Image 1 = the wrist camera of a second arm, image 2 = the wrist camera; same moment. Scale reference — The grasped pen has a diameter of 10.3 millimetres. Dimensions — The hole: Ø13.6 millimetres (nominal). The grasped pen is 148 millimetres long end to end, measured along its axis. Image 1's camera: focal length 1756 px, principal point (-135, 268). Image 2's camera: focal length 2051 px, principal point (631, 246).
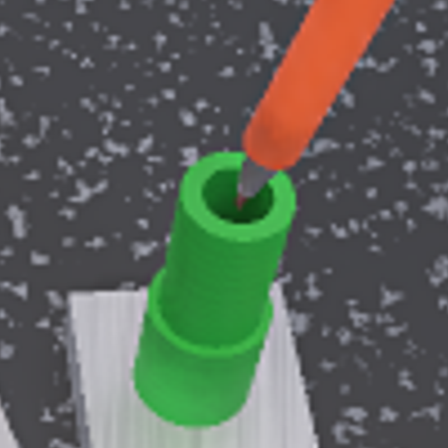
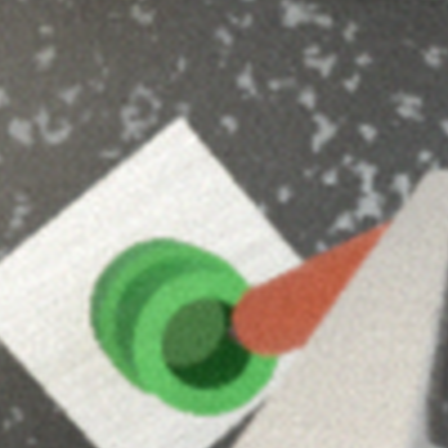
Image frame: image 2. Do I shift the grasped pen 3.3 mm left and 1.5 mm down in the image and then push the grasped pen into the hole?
No. Swing the grasped pen's rear end 5.5 degrees left and 10.1 degrees down in the image, pivoting on its leading end. Then make that move, and guide it straight in.
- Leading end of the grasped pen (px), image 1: (237, 205)
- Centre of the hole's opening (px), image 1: (238, 195)
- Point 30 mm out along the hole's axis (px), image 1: (265, 88)
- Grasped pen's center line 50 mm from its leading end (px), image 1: (319, 60)
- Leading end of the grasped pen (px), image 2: (232, 334)
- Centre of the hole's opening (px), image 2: (208, 344)
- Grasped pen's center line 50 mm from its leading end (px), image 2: (324, 298)
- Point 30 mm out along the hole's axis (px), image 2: (236, 365)
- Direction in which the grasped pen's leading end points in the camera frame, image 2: [-0.40, 0.13, 0.91]
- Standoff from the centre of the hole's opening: 1.6 mm
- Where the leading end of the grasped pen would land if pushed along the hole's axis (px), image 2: (231, 333)
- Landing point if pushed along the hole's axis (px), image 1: (236, 210)
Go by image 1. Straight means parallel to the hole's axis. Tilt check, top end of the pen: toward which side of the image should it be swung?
Left
